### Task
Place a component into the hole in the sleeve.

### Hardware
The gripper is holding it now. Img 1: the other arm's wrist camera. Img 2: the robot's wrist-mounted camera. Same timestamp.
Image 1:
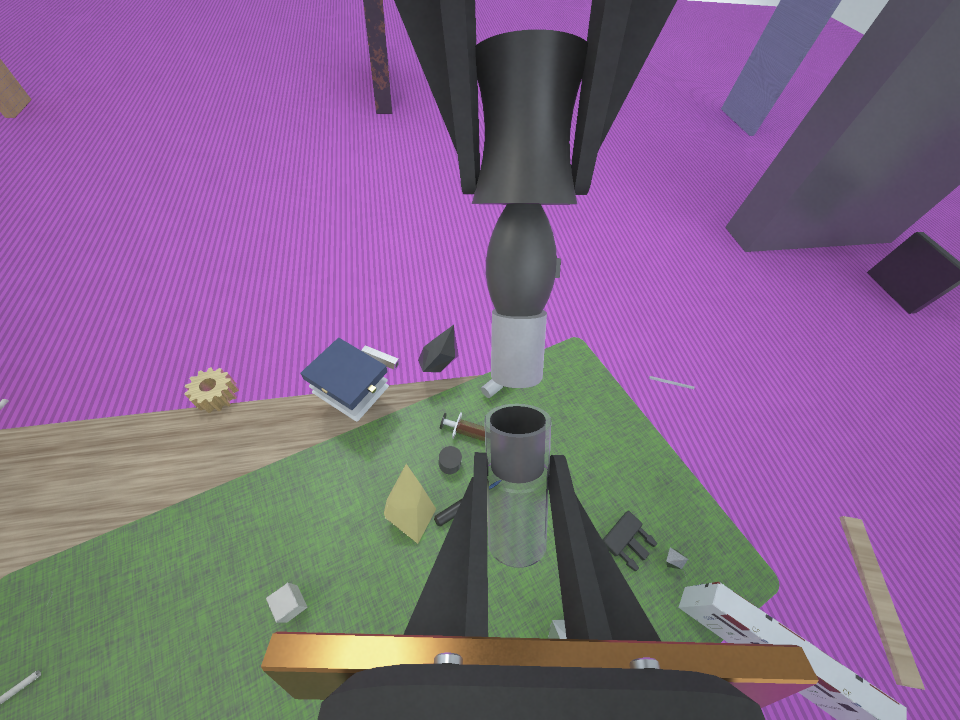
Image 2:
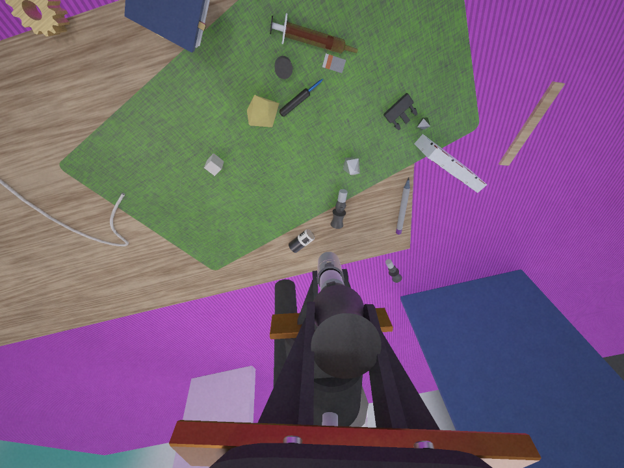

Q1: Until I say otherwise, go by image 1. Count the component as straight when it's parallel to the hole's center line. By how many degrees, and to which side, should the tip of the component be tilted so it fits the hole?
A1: 2° to the right
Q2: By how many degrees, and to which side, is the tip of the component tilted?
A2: 2° to the left
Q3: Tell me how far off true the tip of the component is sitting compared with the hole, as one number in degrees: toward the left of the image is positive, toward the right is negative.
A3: 2°
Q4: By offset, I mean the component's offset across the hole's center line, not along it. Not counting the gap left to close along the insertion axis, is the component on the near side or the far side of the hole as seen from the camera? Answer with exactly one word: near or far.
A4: far
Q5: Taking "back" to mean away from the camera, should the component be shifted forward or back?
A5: forward
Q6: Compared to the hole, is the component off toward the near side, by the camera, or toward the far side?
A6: Toward the far side, 3.1 mm.
